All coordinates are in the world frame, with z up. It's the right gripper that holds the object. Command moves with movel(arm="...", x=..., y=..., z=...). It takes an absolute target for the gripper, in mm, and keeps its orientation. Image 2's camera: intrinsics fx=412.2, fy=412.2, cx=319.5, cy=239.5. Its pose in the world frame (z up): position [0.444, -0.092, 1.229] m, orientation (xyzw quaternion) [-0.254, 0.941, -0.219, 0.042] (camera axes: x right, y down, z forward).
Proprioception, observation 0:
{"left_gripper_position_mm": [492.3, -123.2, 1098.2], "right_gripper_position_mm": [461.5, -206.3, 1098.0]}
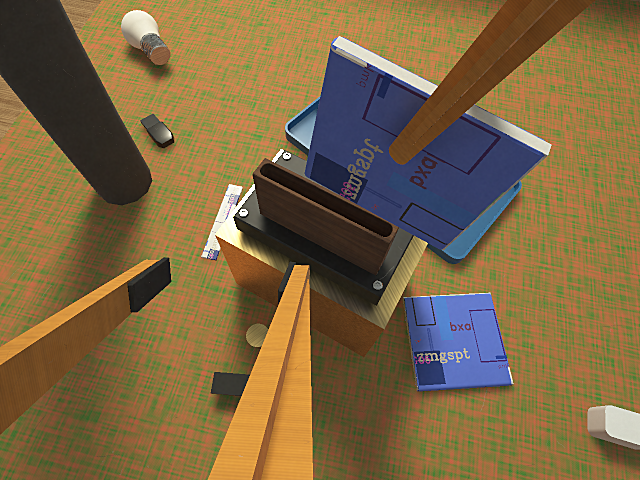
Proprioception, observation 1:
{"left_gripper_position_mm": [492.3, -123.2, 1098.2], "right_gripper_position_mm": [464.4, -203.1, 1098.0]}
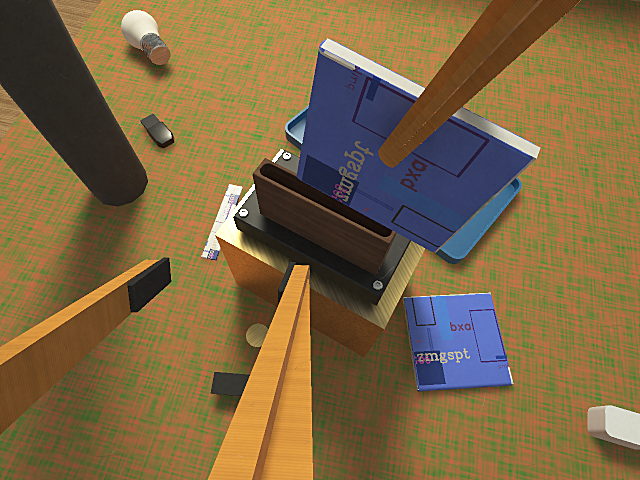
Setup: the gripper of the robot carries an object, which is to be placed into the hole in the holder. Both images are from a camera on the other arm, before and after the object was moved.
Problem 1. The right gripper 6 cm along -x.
movel(arm="right", x=404.4, y=-203.1, z=1098.0)
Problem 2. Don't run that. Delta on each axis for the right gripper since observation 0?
[2.9, 3.2, 0.0]
